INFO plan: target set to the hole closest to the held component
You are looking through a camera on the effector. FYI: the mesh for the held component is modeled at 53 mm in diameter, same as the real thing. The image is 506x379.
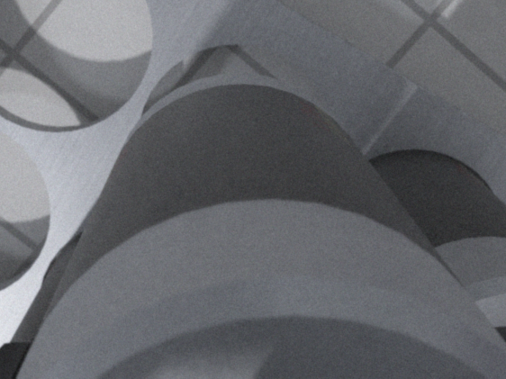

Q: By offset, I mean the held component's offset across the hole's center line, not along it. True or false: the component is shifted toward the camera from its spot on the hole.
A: True

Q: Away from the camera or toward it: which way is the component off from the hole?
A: toward

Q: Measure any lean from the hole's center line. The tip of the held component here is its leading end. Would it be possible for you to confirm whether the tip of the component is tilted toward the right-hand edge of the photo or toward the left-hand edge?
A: It is tilted toward the left-hand edge.
